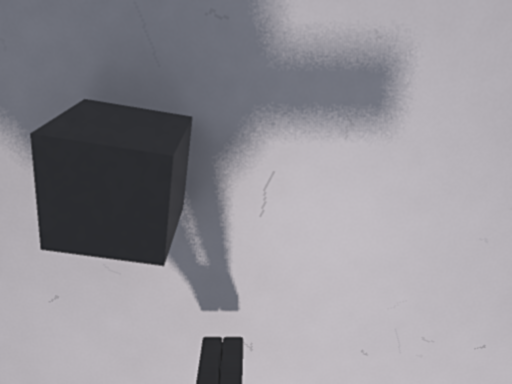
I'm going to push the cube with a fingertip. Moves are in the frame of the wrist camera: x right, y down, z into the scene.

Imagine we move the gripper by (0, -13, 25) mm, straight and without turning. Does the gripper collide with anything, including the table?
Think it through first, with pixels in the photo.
Path of the gripper's tip: (223, 343) to (228, 288)
Height above the table: 12 mm to -16 mm
After 12 mm, a finger hits the table at (242, 323).
Answer: Yes

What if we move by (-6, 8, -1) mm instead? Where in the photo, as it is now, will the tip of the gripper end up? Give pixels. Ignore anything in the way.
(204, 368)
